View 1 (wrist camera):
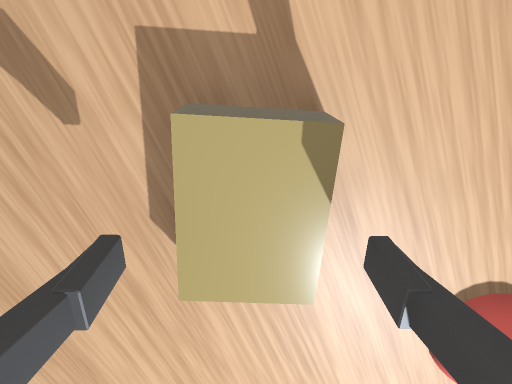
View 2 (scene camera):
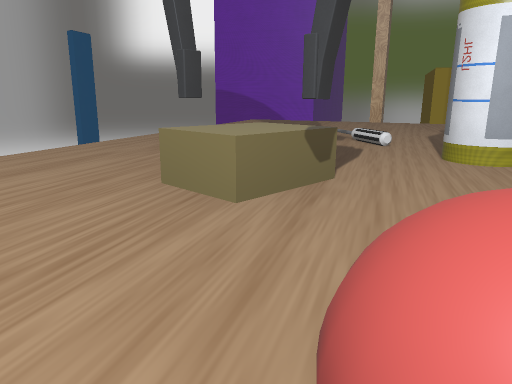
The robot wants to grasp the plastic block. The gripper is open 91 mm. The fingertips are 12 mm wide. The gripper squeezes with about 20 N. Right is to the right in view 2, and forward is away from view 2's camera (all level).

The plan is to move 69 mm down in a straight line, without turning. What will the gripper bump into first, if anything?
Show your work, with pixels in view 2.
Path of the gripper's tip: [244, 98] to [244, 212]
Height above the table: 49 mm to -20 mm
After 50 mm, a finger hits the table at [323, 193].
Answer: The table
